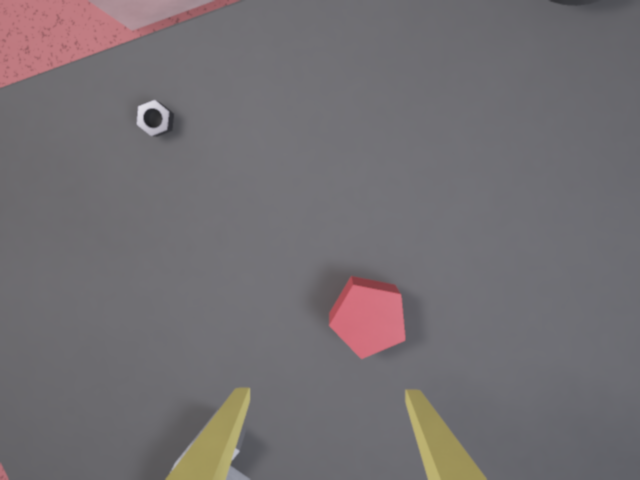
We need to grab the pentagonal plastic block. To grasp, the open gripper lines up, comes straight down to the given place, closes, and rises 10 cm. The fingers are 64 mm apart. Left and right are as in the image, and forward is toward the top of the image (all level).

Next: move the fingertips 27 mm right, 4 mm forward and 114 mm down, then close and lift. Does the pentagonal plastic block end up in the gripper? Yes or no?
Yes

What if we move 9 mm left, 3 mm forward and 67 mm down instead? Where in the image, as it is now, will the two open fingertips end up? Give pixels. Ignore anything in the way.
(255, 327) and (369, 327)

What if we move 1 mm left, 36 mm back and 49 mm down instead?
(265, 408) and (385, 409)
